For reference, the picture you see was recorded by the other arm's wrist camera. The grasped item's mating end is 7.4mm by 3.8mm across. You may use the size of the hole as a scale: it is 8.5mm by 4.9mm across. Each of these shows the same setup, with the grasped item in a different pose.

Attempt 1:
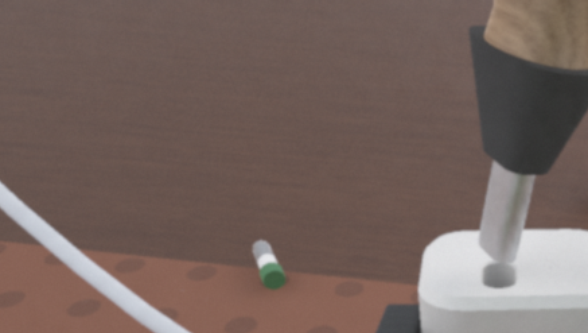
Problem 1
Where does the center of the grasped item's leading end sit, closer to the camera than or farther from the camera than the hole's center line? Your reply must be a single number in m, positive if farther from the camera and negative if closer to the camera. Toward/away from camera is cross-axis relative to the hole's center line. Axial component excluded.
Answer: -0.0001

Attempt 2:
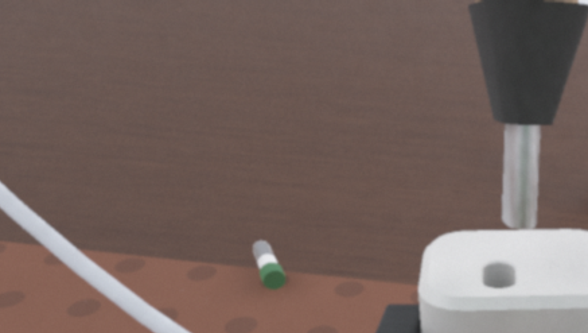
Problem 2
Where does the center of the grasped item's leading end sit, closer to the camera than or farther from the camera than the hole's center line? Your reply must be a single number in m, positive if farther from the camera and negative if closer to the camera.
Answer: 0.0002

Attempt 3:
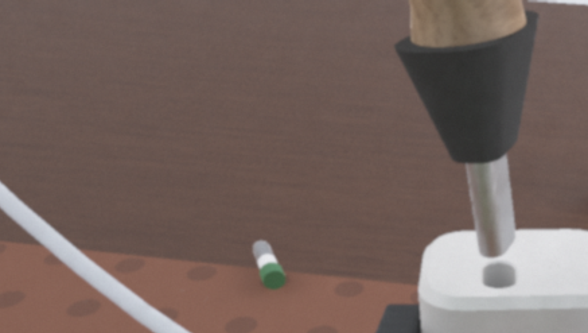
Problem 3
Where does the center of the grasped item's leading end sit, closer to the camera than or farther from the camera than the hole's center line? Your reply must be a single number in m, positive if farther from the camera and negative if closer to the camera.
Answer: -0.0037

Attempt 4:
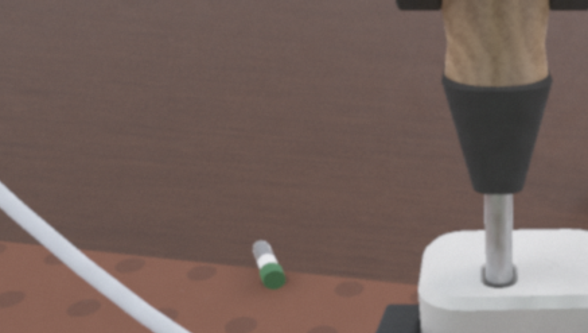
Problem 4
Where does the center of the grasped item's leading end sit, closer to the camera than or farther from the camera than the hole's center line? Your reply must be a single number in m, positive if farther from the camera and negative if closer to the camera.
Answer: 0.0000

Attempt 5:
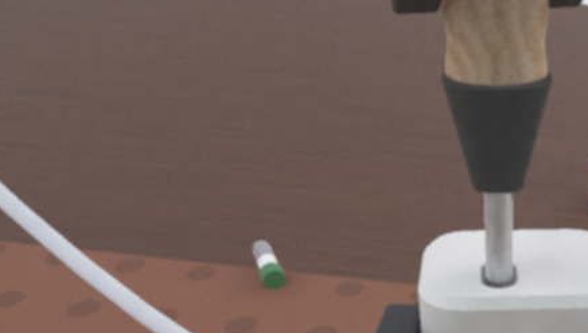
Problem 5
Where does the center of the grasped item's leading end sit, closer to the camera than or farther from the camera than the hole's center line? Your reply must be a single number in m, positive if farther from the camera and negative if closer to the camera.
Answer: 0.0003
